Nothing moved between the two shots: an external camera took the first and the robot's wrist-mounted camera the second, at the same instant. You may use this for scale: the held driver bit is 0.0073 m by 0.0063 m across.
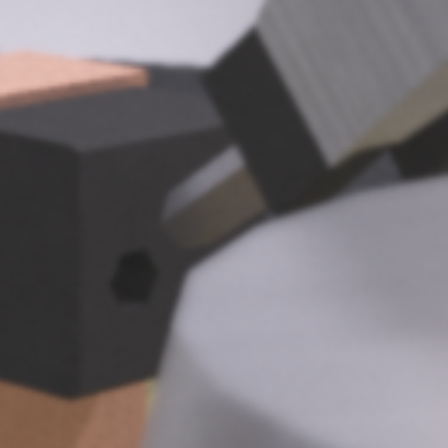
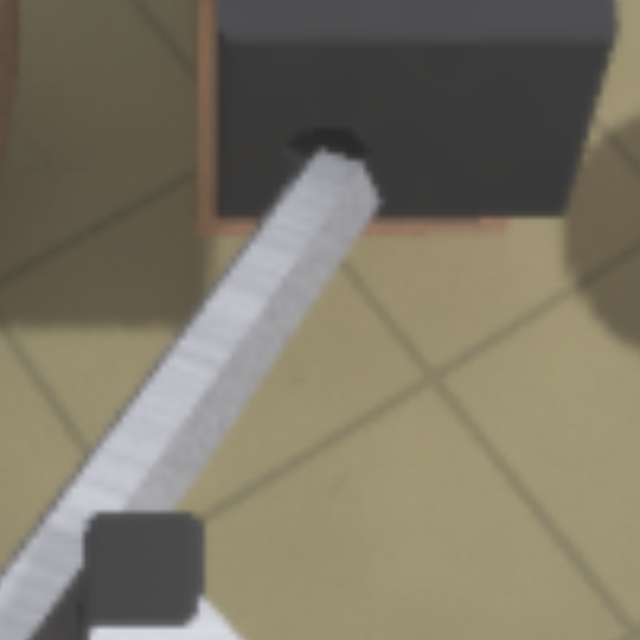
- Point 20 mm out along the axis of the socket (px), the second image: (333, 362)
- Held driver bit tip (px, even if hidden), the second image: (338, 186)
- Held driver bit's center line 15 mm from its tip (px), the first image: (229, 191)
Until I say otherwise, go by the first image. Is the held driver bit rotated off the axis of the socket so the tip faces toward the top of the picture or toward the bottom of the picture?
Down
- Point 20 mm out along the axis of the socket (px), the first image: (259, 310)
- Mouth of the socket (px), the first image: (134, 280)
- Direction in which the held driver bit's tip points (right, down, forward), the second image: [0.41, -0.43, 0.80]
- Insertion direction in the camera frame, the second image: [0.00, -0.81, 0.58]
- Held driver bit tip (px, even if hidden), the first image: (188, 219)
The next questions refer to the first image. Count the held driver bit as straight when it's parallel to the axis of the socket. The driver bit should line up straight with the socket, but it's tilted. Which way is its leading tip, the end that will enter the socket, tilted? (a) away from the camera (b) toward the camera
a
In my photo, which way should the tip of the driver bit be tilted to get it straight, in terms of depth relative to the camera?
Toward the camera
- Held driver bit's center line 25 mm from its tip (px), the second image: (213, 364)
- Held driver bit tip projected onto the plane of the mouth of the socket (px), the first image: (136, 207)
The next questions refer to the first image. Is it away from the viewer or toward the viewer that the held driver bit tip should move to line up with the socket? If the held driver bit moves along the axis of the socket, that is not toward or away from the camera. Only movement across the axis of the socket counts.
Away
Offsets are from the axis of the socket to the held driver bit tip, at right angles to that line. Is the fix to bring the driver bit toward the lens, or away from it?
Away from the lens, 2.3 mm.
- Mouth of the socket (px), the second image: (325, 150)
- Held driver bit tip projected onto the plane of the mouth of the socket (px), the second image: (334, 96)
